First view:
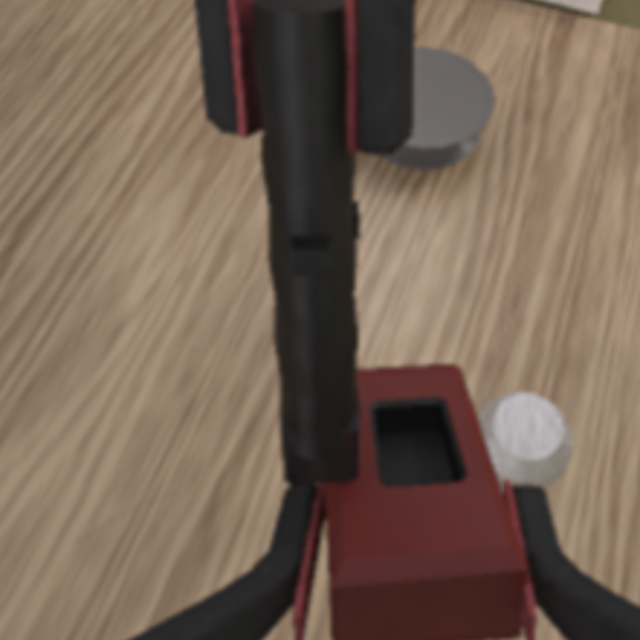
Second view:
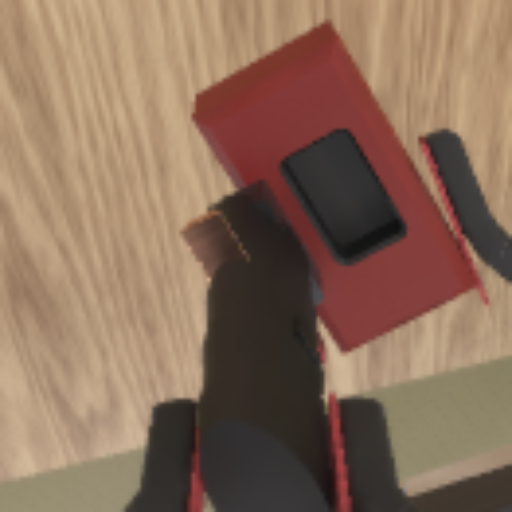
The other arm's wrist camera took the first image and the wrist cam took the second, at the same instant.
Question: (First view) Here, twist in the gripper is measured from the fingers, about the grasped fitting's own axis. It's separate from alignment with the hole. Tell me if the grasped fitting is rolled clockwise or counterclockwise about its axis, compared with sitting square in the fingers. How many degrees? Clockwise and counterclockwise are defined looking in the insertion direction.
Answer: counterclockwise, 28 degrees

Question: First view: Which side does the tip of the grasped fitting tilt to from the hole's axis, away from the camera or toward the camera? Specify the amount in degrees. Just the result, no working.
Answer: 0 degrees

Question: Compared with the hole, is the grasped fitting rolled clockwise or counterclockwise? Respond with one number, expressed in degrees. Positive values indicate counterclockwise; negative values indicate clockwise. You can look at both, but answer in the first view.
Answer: -1
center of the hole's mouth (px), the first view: (415, 438)
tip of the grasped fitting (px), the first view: (321, 442)
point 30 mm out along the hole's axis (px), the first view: (418, 276)
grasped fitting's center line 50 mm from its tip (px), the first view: (308, 147)
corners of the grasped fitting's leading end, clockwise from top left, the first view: (289, 408), (352, 405), (358, 481), (285, 485)
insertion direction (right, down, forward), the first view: [-0.02, 0.90, 0.45]
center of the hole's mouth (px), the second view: (343, 199)
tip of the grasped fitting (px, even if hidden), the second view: (264, 240)
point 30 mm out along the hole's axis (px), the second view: (359, 279)
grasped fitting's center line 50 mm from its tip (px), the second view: (266, 404)
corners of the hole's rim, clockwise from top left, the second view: (280, 165), (344, 130), (405, 232), (343, 264)
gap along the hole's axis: 0 mm
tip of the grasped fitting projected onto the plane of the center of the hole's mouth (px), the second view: (264, 239)
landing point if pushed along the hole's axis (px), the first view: (321, 443)

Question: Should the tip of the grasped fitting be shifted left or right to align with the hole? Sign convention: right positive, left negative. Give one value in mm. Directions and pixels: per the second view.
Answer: 14

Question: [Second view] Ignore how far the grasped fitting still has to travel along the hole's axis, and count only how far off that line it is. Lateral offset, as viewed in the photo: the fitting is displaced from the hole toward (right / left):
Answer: Left
